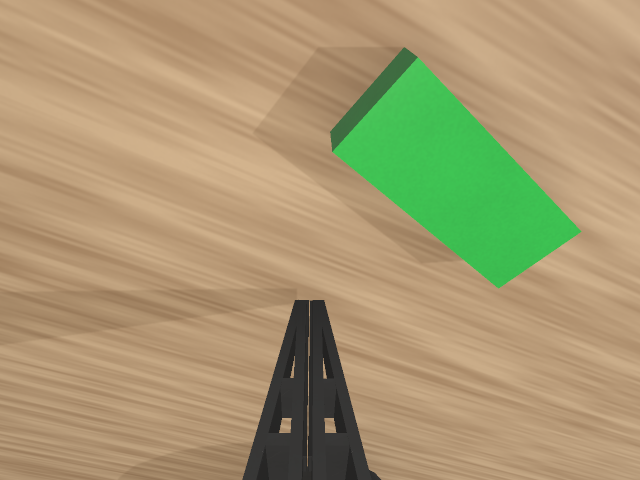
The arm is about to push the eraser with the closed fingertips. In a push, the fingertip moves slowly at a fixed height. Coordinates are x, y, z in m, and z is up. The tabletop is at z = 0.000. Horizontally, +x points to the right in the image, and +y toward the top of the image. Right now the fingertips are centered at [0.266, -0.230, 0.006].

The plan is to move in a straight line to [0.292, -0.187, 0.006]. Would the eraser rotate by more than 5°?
Yes.

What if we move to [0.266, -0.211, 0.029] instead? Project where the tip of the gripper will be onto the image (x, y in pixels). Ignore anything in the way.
[304, 321]
